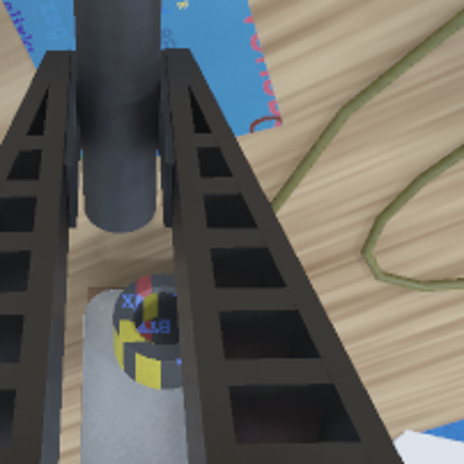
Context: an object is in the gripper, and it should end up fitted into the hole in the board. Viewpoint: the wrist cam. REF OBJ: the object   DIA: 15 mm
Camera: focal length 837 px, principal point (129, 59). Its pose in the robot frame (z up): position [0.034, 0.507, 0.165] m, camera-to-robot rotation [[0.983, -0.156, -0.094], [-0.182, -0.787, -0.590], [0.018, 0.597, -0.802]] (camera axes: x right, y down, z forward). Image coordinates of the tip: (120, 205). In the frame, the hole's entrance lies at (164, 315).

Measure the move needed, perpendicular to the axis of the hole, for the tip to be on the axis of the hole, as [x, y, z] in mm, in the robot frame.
[10.5, -1.9, -11.0]

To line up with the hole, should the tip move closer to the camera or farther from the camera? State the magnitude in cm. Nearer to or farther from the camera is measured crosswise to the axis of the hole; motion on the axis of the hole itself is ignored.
1.14 cm farther

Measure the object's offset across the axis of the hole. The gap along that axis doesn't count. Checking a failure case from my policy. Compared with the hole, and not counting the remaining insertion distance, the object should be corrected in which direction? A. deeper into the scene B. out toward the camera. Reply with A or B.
A
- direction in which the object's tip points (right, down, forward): [0.00, 0.80, 0.60]

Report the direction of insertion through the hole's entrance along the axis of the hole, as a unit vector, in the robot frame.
[-0.17, -0.98, 0.00]

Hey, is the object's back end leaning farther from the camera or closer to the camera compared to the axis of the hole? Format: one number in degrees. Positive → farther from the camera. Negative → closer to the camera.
-1

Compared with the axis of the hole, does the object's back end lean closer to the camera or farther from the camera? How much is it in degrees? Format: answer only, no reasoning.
1 degree closer
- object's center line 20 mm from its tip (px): (119, 133)
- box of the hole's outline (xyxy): [133, 289, 195, 342]
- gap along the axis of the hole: 5.17 cm
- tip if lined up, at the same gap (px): (168, 167)

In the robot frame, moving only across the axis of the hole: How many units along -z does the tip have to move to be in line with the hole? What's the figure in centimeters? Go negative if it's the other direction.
+1.10

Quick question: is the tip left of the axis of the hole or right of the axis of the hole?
left

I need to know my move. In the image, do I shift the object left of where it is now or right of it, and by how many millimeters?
Right of it, 10.2 mm
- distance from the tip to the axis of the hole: 1.53 cm
